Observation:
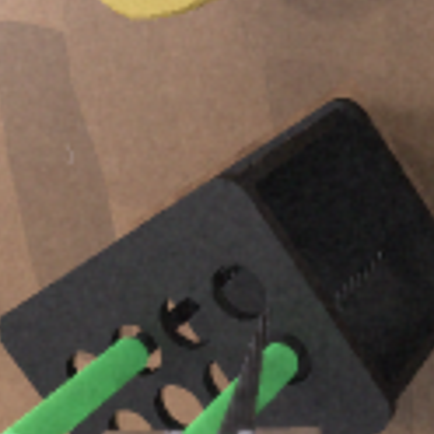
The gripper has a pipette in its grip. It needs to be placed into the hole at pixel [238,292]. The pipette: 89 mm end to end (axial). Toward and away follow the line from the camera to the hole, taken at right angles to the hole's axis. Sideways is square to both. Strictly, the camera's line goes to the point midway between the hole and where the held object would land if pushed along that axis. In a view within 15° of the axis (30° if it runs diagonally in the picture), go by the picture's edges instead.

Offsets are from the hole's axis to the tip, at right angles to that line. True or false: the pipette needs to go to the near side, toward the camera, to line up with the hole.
False
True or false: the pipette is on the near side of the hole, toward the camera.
True
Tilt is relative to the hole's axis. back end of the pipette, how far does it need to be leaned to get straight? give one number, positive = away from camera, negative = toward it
+18°
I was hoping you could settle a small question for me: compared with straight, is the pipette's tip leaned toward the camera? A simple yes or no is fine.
No
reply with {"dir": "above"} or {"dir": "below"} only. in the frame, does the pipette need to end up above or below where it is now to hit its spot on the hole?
{"dir": "above"}
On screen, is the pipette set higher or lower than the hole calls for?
lower
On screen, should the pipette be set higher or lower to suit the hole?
higher
